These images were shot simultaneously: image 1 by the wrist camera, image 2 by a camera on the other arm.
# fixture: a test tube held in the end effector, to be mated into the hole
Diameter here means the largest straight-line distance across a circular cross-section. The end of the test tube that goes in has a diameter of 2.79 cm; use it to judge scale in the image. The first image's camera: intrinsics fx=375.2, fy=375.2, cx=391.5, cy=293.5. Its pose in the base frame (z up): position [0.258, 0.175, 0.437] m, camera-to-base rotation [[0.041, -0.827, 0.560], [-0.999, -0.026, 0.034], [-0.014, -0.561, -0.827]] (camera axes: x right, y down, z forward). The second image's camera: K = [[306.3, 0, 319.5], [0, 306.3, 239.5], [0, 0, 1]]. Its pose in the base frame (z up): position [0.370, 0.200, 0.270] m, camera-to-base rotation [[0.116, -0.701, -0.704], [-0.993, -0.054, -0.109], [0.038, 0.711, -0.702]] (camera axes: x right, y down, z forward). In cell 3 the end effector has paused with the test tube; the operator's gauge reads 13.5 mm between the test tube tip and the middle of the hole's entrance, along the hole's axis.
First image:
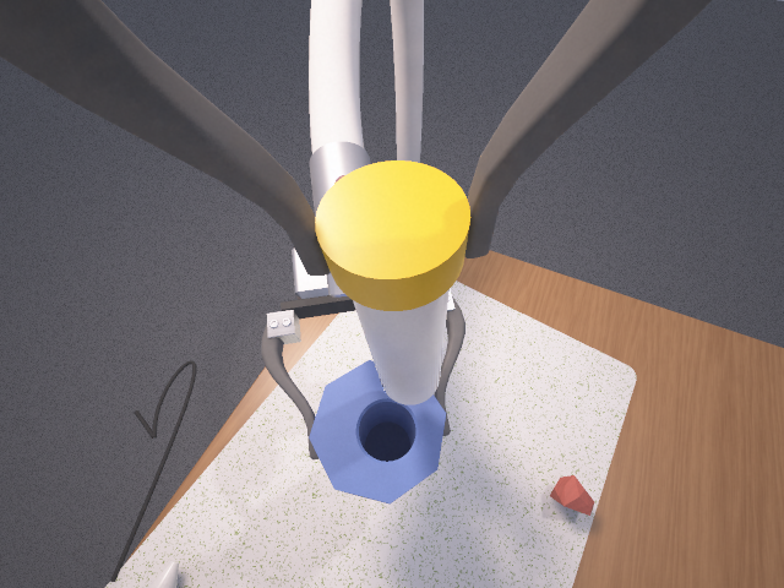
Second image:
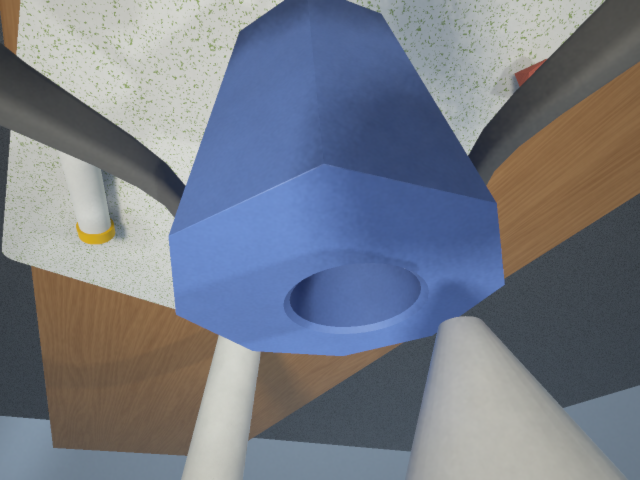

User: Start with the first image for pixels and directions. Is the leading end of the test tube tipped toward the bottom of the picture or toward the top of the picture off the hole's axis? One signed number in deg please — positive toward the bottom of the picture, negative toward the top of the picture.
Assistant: +1
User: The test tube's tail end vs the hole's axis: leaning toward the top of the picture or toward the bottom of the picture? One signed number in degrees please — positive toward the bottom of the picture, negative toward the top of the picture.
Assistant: -1
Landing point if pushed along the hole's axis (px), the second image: [436, 259]
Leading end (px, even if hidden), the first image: [411, 390]
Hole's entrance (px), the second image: [355, 304]
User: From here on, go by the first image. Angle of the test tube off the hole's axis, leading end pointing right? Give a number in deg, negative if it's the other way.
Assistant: +5
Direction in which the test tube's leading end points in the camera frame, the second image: [0.03, -0.75, 0.66]
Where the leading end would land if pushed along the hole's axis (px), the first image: [410, 396]
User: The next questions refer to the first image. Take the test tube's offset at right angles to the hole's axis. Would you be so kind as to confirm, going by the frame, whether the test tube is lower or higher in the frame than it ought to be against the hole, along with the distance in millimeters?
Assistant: Higher, 18 mm
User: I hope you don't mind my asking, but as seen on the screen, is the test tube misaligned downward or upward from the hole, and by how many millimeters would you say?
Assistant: Upward, 18 mm
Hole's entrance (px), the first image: [387, 430]
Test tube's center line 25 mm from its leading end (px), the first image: [409, 375]
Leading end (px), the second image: [460, 326]
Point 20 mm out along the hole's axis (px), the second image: [368, 399]
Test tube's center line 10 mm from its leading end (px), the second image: [479, 391]
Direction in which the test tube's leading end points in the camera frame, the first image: [0.08, 0.50, 0.86]
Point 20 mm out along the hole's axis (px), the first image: [387, 422]
